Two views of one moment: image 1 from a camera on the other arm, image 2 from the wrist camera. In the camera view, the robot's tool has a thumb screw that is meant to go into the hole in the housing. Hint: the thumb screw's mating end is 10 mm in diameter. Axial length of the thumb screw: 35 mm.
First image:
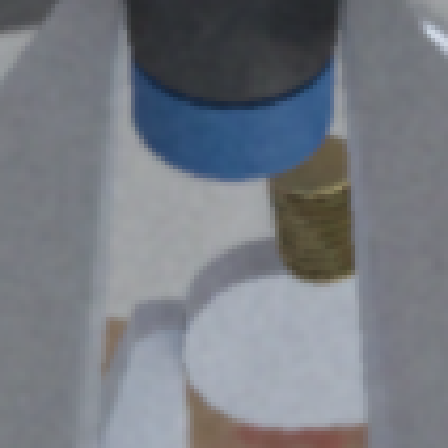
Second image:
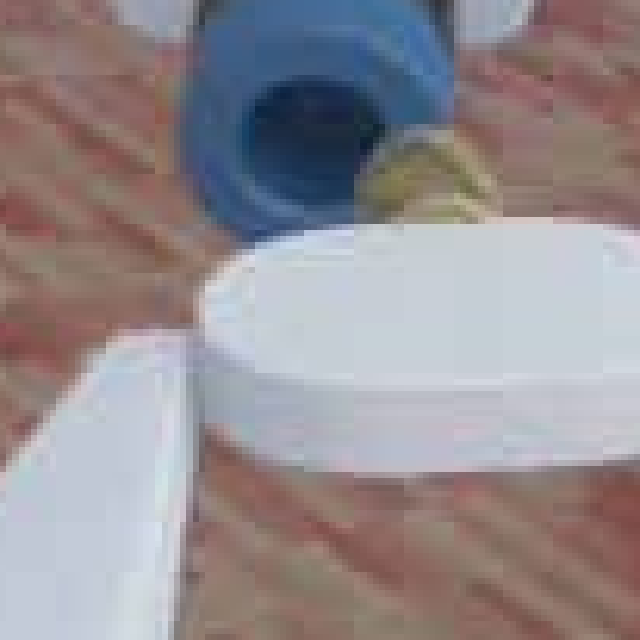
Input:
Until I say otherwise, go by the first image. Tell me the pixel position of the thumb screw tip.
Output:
(313, 161)
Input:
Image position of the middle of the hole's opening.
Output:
(232, 109)
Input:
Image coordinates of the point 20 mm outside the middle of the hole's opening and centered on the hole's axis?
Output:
(232, 242)
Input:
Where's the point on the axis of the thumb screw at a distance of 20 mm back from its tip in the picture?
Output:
(330, 306)
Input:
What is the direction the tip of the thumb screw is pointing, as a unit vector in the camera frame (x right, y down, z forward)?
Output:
[-0.12, -0.83, -0.54]
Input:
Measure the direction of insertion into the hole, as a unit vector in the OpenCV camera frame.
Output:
[0.00, -0.75, -0.66]
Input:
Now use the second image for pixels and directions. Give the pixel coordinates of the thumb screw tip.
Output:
(423, 189)
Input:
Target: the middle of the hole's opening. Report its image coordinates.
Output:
(312, 151)
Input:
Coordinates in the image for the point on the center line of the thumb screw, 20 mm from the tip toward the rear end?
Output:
(454, 313)
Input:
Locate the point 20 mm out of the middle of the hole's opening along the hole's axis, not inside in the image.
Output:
(296, 305)
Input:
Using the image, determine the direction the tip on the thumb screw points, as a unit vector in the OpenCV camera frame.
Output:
[-0.11, -0.47, 0.87]
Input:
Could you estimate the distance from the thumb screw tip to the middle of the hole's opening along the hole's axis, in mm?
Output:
6
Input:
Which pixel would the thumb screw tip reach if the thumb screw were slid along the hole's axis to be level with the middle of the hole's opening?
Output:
(425, 142)
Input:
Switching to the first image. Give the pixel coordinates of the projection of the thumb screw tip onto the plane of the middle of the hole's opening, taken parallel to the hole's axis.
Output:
(315, 115)
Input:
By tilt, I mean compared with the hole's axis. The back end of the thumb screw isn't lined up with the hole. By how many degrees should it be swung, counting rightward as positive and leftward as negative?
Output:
-7.1°
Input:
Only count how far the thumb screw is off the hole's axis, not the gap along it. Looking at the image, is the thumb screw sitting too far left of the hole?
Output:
No
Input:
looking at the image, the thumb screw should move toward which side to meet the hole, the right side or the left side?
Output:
the left side
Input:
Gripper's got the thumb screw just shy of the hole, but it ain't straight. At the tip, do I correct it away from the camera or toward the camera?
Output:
Toward
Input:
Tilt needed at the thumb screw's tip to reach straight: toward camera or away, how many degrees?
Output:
Toward, 8.1°
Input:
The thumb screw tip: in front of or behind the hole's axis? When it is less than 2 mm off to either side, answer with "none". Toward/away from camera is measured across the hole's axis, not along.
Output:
none
